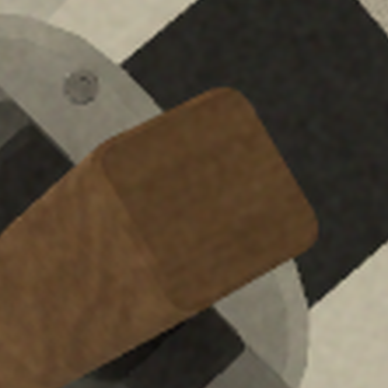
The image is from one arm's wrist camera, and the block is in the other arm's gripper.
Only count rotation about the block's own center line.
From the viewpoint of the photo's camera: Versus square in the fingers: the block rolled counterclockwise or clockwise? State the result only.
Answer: clockwise
